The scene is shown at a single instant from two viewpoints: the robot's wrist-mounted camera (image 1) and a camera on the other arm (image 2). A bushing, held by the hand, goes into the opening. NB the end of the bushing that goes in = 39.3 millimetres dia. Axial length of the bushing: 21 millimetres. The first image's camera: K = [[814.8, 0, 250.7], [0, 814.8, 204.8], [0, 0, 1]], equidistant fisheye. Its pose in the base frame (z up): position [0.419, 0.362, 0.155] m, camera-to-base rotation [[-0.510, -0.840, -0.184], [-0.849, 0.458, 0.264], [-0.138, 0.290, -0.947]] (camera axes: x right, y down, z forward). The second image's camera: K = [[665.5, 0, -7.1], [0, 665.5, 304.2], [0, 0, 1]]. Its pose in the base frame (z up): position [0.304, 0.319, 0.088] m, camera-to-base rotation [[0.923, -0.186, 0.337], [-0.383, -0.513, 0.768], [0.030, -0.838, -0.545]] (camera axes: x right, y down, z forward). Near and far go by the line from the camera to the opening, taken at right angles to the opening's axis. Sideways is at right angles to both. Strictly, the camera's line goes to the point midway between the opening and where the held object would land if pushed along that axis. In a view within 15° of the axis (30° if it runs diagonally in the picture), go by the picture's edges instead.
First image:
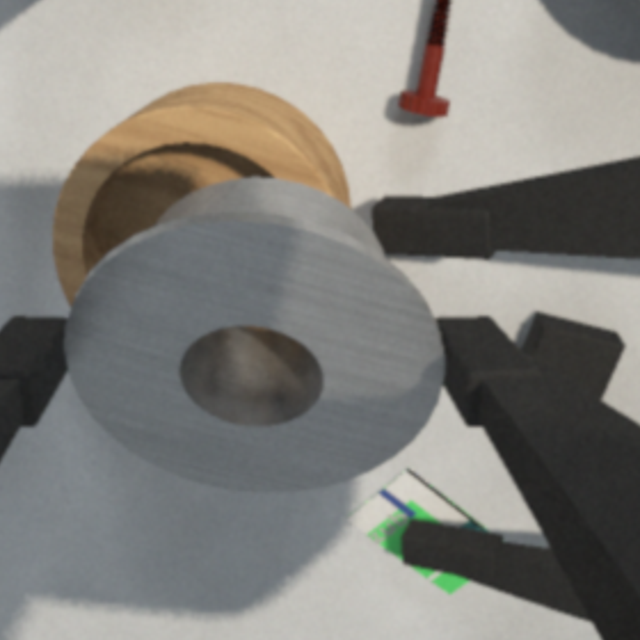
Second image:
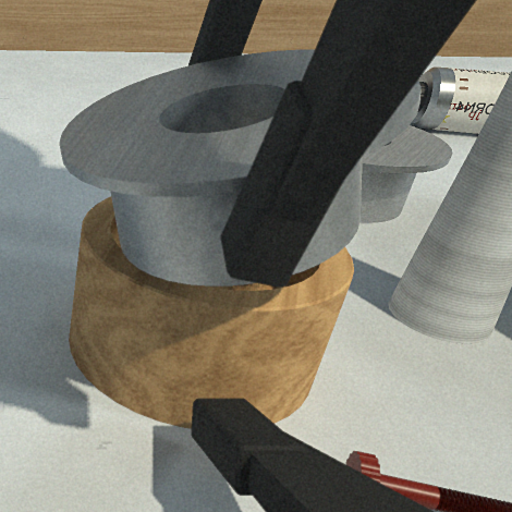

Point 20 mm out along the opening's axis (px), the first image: (167, 305)
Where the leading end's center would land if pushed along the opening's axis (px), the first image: (270, 262)
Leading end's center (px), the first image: (263, 283)
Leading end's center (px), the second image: (232, 223)
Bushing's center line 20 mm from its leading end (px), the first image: (251, 374)
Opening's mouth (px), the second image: (212, 237)
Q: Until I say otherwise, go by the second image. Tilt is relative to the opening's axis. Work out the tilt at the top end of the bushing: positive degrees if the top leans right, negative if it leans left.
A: -16°
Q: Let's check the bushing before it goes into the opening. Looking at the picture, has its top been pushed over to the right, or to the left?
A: Left
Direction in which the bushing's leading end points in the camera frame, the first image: [0.09, -0.55, 0.83]
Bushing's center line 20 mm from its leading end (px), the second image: (223, 113)
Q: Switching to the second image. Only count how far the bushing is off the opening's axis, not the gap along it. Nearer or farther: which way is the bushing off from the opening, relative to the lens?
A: Nearer
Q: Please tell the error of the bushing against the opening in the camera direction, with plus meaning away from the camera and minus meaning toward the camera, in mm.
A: -12.8 mm
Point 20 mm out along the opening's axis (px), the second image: (235, 139)
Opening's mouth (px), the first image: (194, 258)
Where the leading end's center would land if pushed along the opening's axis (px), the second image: (220, 269)
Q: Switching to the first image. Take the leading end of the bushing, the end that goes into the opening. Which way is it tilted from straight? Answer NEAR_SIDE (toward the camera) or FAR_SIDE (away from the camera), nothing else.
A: NEAR_SIDE
